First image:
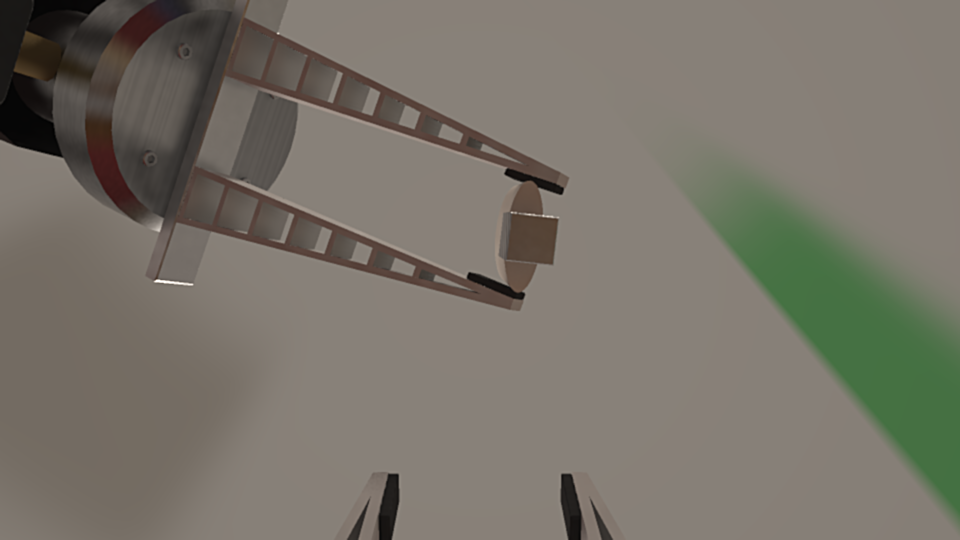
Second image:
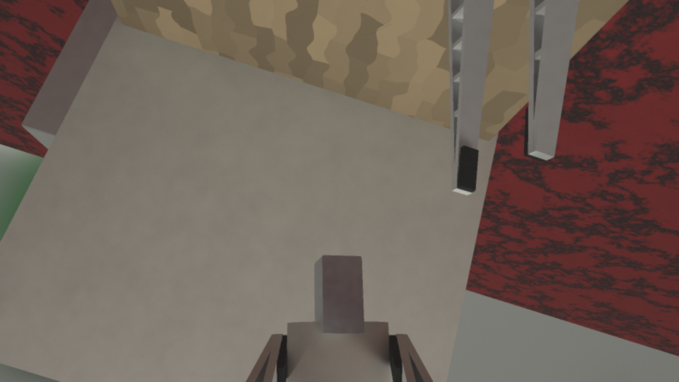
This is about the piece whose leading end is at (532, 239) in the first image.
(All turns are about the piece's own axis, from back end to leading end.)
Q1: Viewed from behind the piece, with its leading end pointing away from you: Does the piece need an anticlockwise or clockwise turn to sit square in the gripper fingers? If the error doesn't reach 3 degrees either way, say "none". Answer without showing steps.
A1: Anticlockwise
